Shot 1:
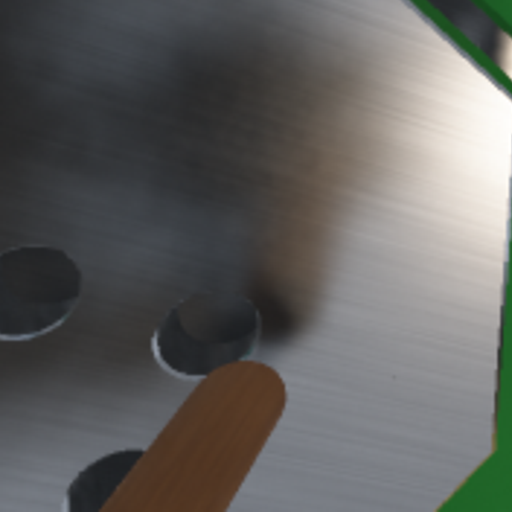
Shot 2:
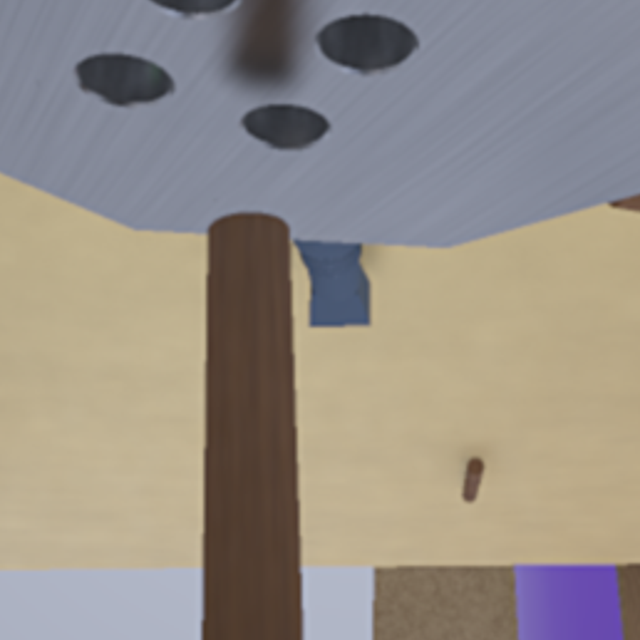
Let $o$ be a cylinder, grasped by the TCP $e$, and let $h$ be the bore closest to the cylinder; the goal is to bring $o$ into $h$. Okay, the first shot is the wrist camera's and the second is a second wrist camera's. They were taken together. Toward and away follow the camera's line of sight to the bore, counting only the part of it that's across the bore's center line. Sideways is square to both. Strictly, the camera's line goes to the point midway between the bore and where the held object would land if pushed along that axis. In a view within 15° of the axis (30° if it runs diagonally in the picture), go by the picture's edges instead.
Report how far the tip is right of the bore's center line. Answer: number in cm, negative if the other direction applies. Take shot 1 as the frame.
0.48
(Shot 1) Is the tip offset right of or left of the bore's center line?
Right
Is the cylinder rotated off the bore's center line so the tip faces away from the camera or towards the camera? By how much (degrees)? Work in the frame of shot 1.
Away, 2.7 degrees
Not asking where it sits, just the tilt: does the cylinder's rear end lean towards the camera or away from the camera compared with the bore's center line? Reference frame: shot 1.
Towards
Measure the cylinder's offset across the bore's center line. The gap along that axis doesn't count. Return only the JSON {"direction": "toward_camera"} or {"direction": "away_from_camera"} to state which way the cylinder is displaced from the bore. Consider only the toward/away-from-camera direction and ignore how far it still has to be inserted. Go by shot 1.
{"direction": "away_from_camera"}
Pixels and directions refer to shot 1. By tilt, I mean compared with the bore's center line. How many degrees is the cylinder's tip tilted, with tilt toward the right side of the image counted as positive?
4.7°
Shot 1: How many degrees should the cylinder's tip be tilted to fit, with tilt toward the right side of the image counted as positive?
-4.7°
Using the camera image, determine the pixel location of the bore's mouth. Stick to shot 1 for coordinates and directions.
(207, 334)
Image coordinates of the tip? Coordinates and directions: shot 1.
(236, 405)
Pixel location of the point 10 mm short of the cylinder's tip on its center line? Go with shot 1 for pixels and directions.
(194, 467)
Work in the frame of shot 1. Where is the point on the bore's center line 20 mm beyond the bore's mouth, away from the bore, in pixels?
(130, 465)
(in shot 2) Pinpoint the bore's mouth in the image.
(285, 128)
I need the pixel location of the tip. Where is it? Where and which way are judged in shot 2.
(249, 231)
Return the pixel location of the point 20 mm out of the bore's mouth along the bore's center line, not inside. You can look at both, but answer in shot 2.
(272, 347)
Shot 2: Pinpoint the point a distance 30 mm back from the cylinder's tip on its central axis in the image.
(252, 600)
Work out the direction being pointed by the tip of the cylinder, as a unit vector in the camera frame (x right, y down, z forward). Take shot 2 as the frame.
[-0.08, -0.86, 0.50]
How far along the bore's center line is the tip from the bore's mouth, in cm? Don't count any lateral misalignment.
0.83 cm
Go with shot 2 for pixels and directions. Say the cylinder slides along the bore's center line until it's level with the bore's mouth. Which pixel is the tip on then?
(255, 148)
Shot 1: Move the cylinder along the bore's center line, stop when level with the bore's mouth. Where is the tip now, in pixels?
(259, 356)
